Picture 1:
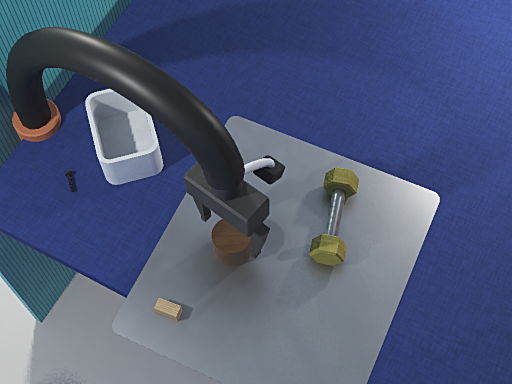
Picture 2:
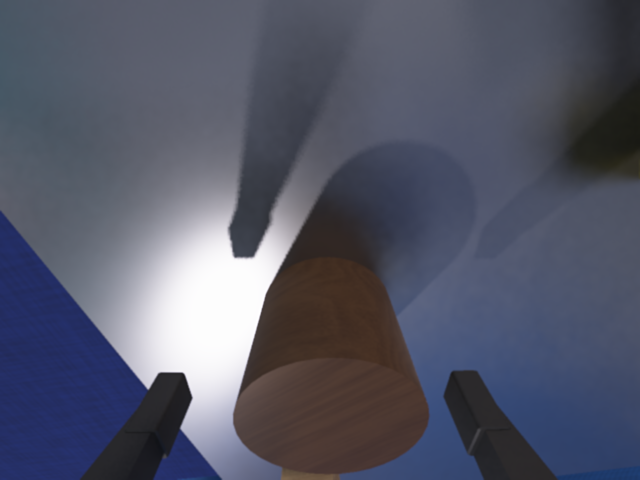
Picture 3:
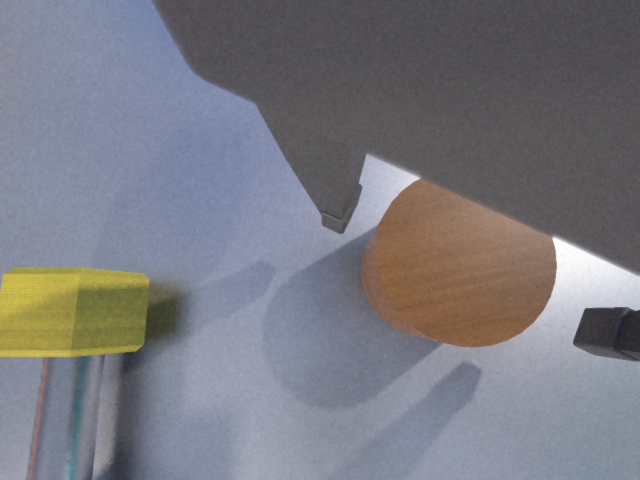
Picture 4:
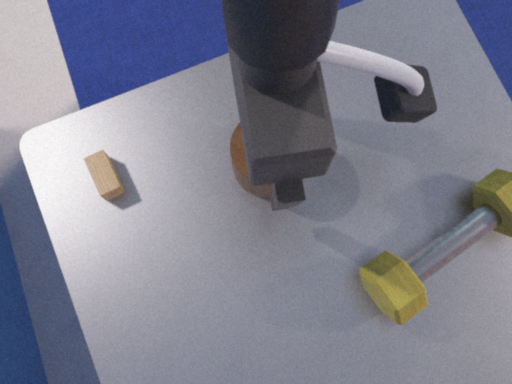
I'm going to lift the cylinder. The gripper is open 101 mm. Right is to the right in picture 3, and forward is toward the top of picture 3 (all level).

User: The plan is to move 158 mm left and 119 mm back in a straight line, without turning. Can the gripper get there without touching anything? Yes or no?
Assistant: Yes
